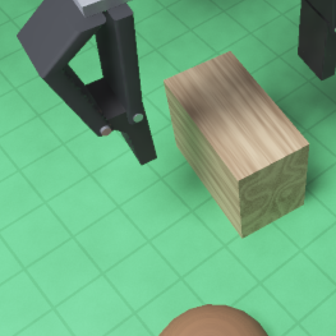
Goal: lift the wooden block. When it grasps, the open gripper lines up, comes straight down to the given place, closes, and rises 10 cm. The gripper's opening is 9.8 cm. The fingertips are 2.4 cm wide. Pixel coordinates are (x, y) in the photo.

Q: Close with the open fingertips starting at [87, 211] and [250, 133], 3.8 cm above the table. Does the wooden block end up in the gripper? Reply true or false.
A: false
